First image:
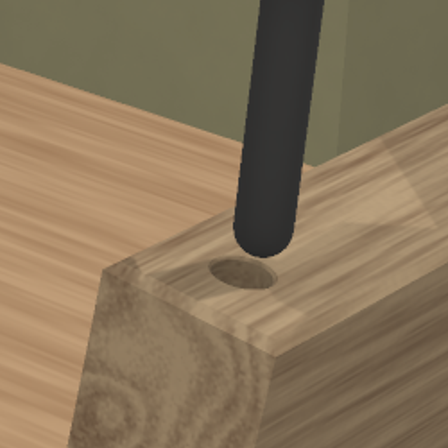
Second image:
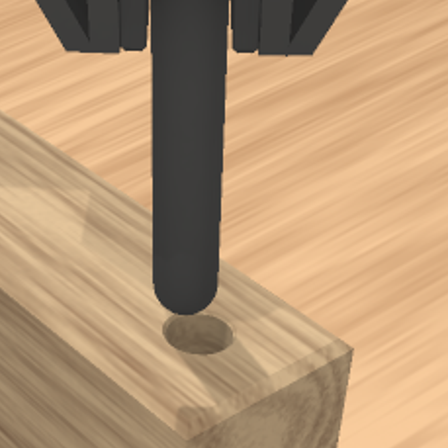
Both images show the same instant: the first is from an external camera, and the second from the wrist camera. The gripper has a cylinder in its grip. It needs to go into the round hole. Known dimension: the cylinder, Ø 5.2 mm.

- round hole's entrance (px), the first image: x=242, y=272
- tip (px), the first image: x=260, y=254
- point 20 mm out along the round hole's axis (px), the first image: x=291, y=56
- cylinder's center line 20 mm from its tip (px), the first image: x=288, y=34
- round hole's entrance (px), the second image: x=199, y=331
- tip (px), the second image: x=185, y=307
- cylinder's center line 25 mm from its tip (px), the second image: x=189, y=22
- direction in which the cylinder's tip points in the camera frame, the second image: [-0.01, 0.72, 0.69]
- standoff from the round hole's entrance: 1.2 mm
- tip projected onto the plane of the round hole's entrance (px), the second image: x=184, y=318
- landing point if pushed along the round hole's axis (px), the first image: x=257, y=266
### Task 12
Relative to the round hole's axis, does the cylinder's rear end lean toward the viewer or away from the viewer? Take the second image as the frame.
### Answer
toward
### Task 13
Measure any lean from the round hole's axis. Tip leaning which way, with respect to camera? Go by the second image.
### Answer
Away from the camera.
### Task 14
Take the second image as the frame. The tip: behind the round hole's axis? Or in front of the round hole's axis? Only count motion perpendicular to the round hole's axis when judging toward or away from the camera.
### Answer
behind
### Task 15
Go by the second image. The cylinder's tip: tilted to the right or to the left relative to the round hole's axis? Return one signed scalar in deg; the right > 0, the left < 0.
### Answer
+2
